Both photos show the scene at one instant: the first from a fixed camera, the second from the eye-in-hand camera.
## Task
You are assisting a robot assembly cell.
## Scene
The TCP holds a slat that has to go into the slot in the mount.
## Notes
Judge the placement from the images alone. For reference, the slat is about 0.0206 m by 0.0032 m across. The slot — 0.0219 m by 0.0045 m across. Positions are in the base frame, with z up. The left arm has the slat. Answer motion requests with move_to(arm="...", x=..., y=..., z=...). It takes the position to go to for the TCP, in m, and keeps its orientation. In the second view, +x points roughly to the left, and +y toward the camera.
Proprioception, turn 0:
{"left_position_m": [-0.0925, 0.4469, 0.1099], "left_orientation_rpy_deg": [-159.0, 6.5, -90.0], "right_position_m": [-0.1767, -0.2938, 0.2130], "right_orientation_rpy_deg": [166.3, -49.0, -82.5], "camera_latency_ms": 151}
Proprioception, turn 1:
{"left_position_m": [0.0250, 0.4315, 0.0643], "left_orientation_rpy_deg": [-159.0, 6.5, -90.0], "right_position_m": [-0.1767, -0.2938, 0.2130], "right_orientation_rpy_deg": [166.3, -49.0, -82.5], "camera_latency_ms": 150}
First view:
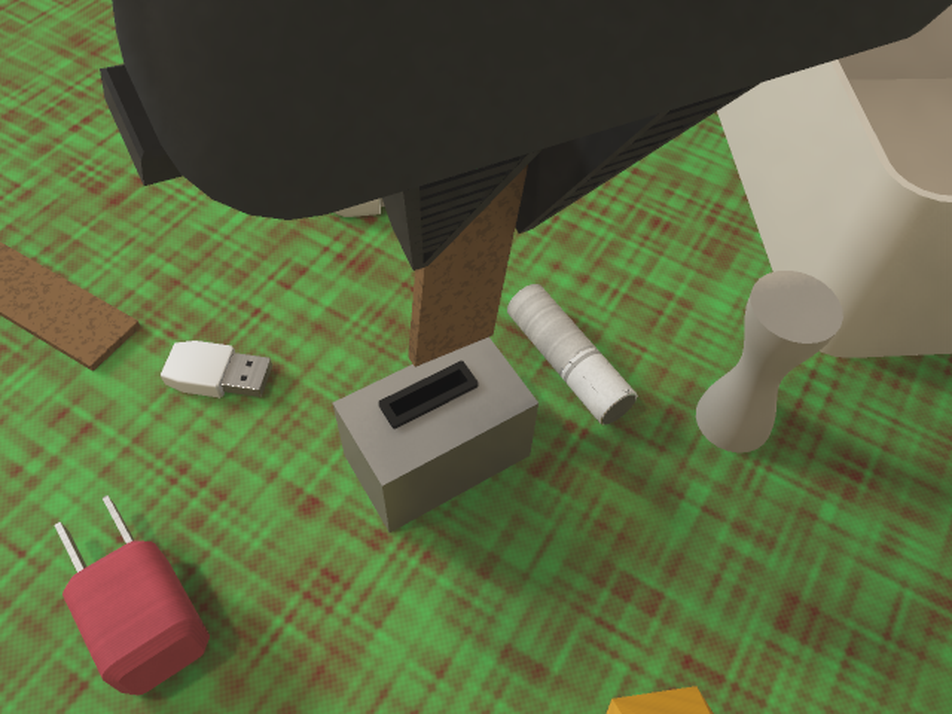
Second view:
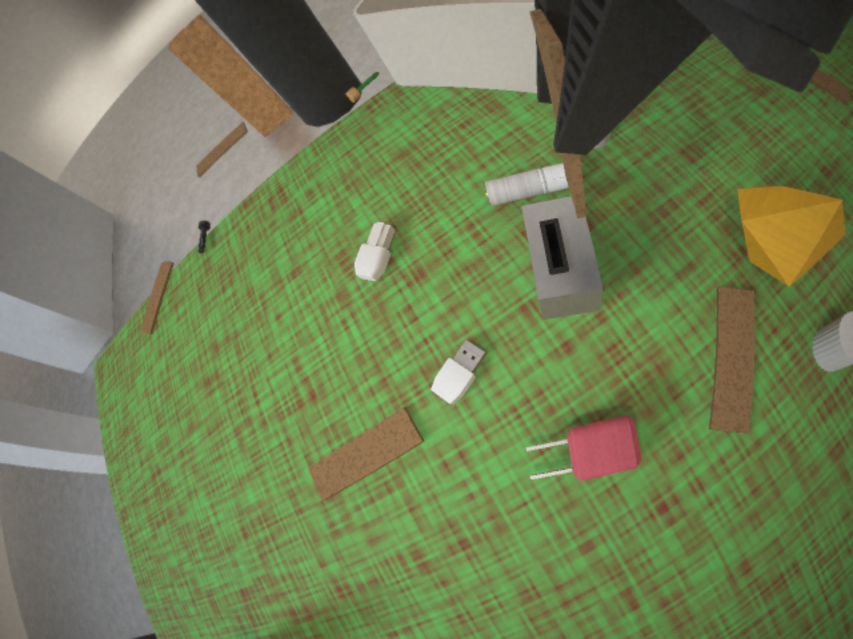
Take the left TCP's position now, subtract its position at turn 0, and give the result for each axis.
[0.1175, -0.0154, -0.0456]
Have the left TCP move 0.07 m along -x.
move_to(arm="left", x=-0.0450, y=0.4315, z=0.0643)
